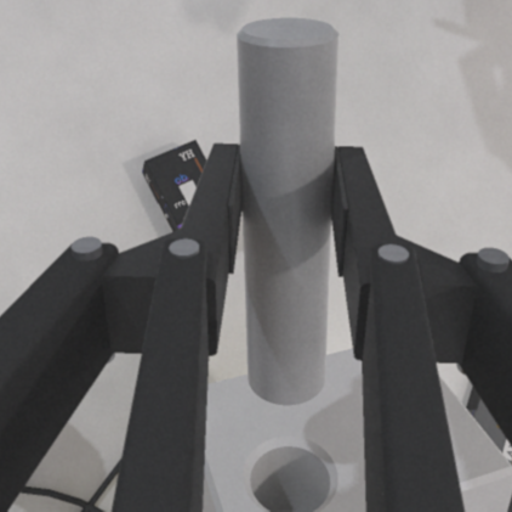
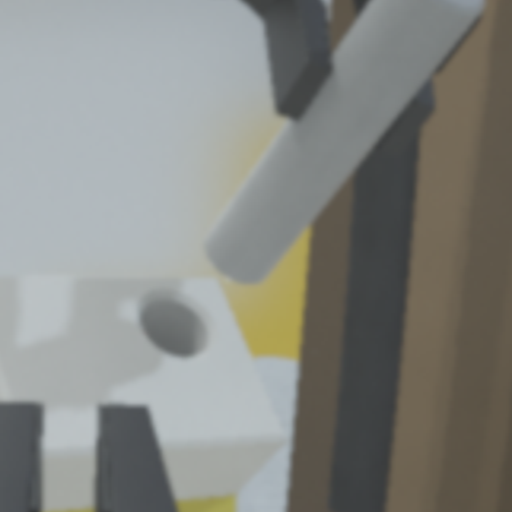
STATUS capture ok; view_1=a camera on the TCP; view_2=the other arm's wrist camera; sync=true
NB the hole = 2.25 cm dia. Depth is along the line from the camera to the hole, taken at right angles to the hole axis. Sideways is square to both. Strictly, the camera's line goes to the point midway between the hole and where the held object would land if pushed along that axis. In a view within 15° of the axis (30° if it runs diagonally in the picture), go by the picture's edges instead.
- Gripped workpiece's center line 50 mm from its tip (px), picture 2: [337, 122]
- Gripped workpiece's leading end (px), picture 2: [235, 258]
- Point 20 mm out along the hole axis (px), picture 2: [207, 280]
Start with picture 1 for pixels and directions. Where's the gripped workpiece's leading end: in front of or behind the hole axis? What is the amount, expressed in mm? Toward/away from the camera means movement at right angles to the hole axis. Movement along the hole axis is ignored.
Behind, 2.6 mm
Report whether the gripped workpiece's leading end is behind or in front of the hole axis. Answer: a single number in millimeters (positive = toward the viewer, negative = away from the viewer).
-2.6
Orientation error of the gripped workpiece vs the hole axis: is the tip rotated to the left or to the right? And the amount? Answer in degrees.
Right, 1 degree
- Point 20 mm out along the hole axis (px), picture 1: [292, 423]
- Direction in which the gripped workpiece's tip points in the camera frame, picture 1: [0.01, 0.89, 0.45]
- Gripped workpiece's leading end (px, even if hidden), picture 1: [286, 379]
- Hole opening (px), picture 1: [290, 474]
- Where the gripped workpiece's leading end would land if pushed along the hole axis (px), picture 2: [183, 332]
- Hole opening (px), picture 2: [177, 323]
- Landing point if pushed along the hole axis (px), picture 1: [283, 466]
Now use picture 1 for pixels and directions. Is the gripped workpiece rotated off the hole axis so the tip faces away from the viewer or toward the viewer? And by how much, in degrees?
Toward, 1 degree
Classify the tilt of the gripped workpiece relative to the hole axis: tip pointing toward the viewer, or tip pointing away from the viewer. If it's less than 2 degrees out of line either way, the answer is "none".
none
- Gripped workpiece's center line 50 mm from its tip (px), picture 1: [287, 210]
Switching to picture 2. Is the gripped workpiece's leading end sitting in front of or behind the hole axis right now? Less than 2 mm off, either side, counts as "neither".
neither
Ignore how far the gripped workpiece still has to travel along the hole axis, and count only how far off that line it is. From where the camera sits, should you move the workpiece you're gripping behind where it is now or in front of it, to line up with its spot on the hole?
Behind
